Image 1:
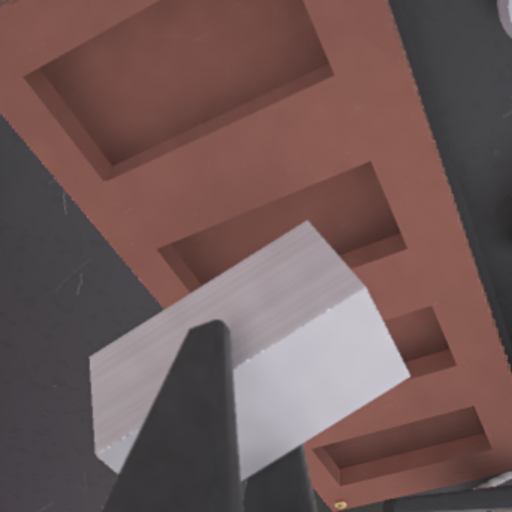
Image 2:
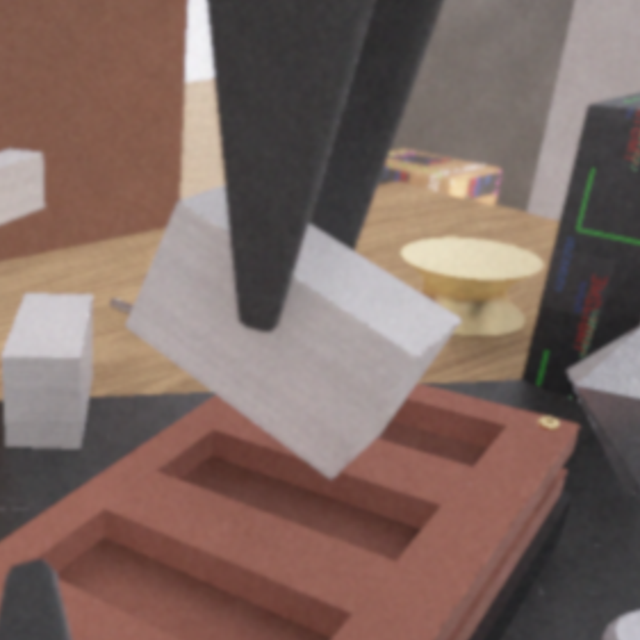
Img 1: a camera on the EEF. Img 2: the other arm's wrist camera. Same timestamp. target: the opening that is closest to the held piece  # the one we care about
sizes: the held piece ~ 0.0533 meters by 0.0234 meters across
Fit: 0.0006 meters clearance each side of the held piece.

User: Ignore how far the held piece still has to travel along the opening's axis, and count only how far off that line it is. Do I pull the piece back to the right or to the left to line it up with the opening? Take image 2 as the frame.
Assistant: right
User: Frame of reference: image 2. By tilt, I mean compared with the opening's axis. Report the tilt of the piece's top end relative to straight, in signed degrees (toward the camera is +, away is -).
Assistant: +8°
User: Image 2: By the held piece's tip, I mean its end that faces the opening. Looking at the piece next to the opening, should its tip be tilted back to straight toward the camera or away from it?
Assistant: Its tip should be tilted back toward the camera.
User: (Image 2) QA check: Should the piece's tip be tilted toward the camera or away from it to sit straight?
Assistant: The tip should be tilted 8° toward the camera.
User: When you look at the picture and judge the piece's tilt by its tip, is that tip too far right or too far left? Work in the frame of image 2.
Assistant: The tip is too far left.
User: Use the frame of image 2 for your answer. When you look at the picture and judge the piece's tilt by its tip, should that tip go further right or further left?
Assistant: The tip should go further right.
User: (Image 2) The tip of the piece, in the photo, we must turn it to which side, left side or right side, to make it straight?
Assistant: right
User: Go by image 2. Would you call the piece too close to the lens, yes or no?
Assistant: No
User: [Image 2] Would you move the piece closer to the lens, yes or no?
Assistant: Yes
